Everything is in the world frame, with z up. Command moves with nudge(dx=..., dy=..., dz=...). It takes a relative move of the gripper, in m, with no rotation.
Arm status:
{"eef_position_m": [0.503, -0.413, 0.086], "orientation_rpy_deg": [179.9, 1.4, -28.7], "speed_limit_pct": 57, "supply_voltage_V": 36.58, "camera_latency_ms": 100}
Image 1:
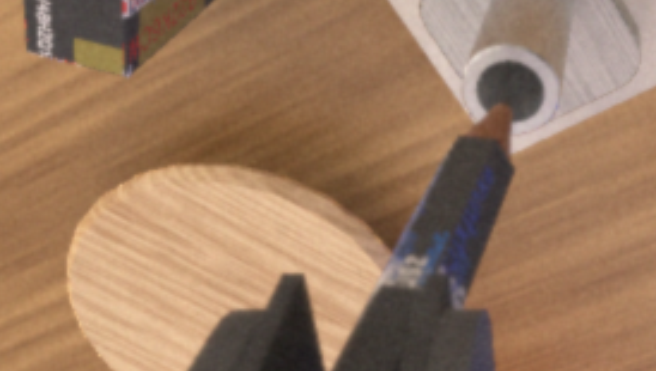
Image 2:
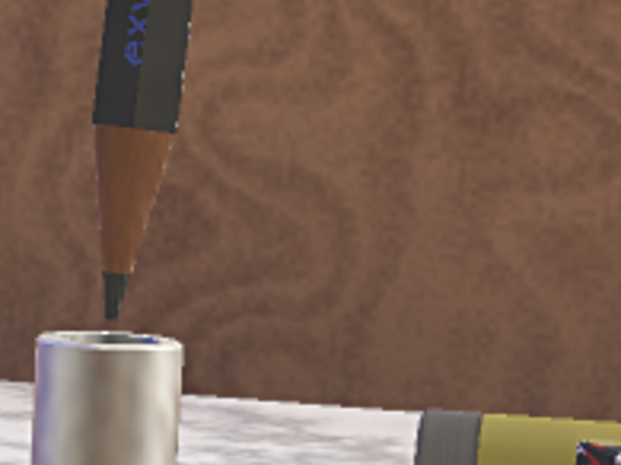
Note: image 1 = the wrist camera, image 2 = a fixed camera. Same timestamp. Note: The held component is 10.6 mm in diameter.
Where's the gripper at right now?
[0.503, -0.413, 0.086]
